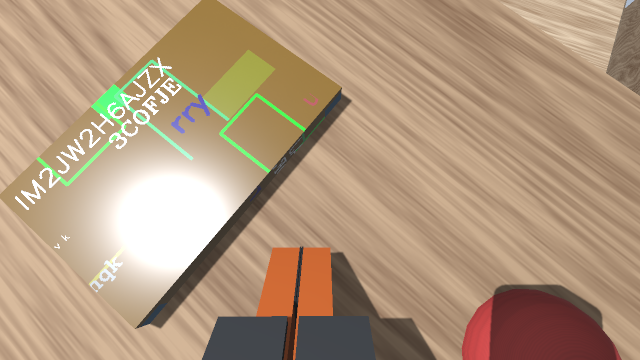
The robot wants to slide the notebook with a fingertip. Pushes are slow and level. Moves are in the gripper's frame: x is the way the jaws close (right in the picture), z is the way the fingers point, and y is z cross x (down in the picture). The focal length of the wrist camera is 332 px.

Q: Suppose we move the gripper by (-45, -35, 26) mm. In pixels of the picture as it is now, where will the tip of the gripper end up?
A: (209, 171)

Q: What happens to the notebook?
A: It slides along with almost no turn.
